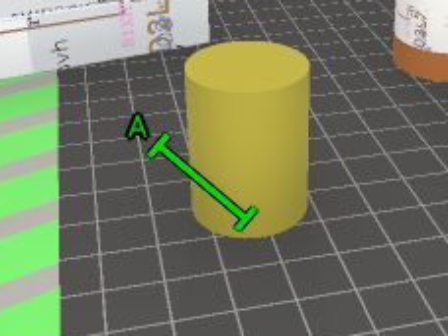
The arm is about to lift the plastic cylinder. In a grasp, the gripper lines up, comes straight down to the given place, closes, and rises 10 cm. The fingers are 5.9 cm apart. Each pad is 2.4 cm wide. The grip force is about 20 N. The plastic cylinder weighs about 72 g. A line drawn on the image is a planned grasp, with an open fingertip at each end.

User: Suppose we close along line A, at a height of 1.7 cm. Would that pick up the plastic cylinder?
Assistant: Yes.
